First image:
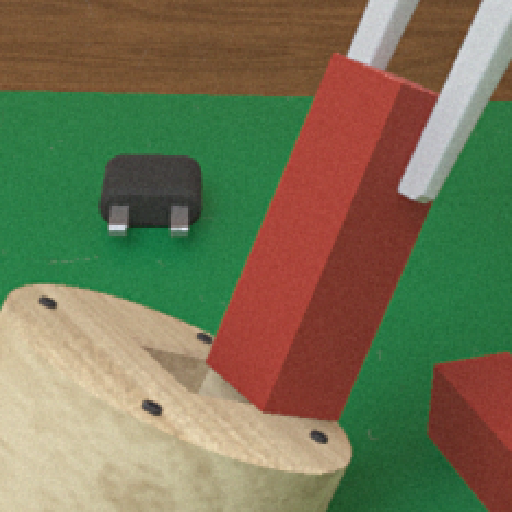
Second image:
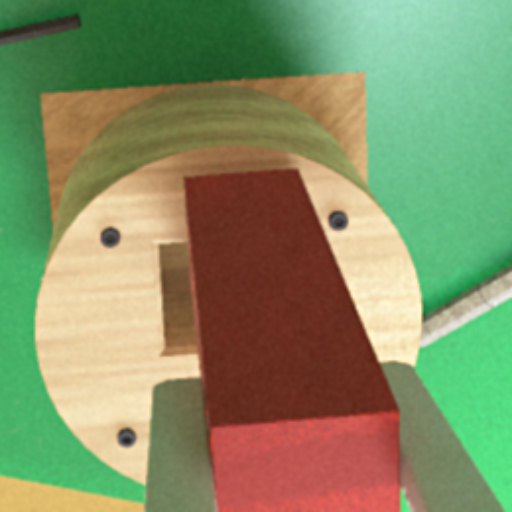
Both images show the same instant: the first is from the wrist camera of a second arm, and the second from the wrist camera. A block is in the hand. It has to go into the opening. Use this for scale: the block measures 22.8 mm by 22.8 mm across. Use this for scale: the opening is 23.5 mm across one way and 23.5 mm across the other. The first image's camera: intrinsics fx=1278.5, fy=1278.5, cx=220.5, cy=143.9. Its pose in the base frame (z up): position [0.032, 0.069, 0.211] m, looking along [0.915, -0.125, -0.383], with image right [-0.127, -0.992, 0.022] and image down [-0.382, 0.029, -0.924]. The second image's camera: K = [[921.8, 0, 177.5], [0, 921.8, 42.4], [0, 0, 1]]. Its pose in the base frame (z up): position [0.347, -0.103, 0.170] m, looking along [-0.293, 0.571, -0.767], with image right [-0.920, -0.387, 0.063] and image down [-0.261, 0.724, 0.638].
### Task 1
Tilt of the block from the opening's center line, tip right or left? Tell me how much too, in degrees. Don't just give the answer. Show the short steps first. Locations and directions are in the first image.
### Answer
Tip at x=270, y=392
50 mm back along its center line: x=357, y=187
If it were straight, that would be at x=365, y=190
The difference has a component of 8.9 px left
At about 4.6 px/mm, that's 8.9 / 4.6 = 1.9 mm
Its tail end leans asin(1.9 / 50) = 2° that way, so its tip points right
=> right, 2°

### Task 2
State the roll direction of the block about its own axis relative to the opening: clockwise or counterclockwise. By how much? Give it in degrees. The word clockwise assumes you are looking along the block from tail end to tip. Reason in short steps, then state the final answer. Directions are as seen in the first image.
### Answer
Across its tip, its midline runs from x=242, y=368 to x=300, y=417
Matched to the opening, that would run from x=242, y=368 to x=300, y=417
So it's rolled about 0°
=> 0°

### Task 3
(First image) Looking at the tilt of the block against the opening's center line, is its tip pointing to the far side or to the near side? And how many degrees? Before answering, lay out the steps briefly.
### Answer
If it were straight, the block would be seen about 75° from end-on
It's seen about 73° from end-on
Its tail end leans 75 - 73 = 2° to the near side, so its tip points to the far side
=> far side, 2°

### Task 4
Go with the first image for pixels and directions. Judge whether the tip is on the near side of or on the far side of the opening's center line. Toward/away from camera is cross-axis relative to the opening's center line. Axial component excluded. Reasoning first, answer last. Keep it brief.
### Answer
The first image: tip at x=270, y=392, opening at x=203, y=372
The second image: tip at x=243, y=224, opening at x=218, y=295
Let g be the gap along the axis, d the offset away from the first image's camera, and s the offset to the right in the first image
s ≈ 15.2 mm
In the first image it looks 2.3 mm out along the axis: 0.96 g + 0.27 d - 0.01 s = 2.3
In the second image it looks -12.7 mm out along the axis: 0.47 g - 0.68 d - 0.57 s = -12.7
Solving: g = 0.7 mm, d = 6.4 mm
=> far side
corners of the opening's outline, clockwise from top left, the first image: x=136, y=339, x=215, y=356, x=272, y=406, x=191, y=390
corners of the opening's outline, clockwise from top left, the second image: x=157, y=246, x=272, y=237, x=276, y=342, x=164, y=351
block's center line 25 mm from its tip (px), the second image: x=258, y=288
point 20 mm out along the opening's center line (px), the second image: x=226, y=346
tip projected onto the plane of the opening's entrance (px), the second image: x=242, y=222
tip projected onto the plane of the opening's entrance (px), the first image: x=269, y=395

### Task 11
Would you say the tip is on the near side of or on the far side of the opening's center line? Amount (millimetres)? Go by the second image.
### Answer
near side, 14.4 mm

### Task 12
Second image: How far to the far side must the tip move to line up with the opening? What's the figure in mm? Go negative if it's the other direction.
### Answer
+14.4
